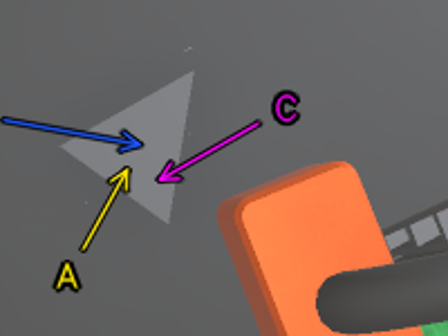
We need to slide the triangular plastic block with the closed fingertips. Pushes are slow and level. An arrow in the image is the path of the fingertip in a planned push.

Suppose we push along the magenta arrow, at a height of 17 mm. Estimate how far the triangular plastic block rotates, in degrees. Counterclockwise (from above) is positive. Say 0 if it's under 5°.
-20
